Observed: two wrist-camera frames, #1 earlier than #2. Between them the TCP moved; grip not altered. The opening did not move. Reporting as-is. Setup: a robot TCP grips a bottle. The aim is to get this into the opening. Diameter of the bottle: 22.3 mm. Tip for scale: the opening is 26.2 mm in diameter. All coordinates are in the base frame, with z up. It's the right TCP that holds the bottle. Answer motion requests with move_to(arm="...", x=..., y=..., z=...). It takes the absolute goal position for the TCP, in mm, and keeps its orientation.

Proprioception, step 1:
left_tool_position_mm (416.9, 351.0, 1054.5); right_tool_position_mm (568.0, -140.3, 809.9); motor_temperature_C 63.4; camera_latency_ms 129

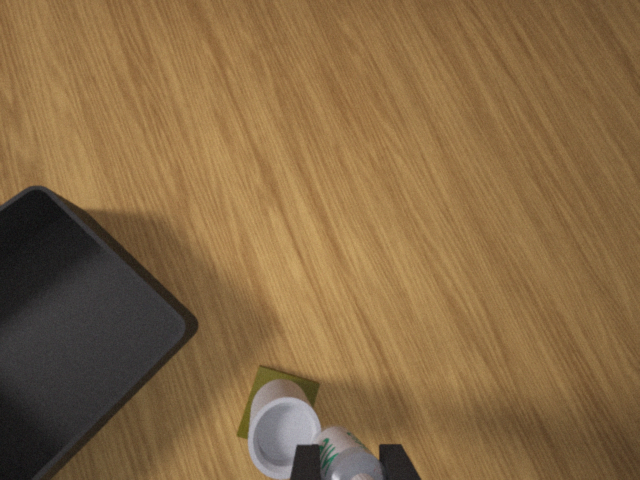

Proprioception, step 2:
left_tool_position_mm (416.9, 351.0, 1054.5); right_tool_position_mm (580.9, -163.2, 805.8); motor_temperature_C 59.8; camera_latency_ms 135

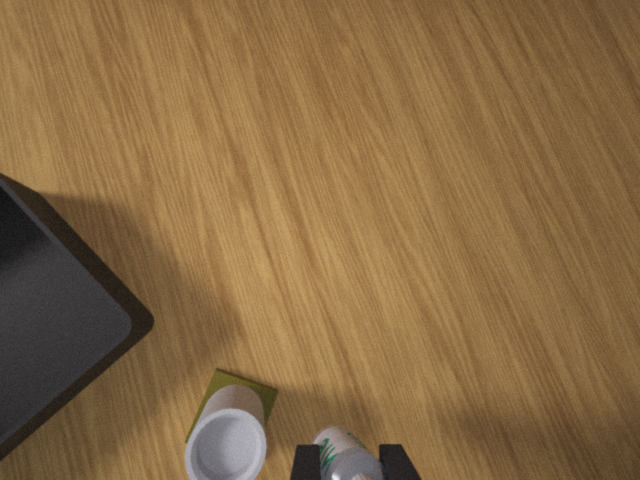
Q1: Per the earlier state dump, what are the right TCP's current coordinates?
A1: (580.9, -163.2, 805.8)
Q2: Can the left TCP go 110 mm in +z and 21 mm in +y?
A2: move_to(arm="left", x=416.9, y=372.0, z=1164.5)
